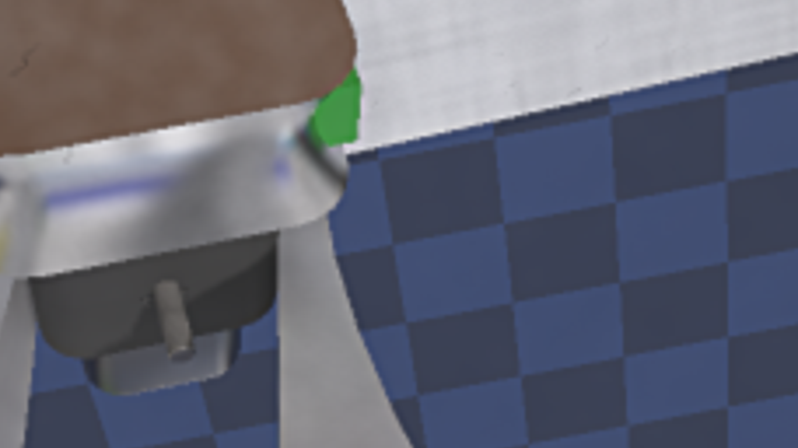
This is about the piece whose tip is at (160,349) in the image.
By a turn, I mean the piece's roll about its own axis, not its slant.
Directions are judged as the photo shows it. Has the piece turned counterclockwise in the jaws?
yes
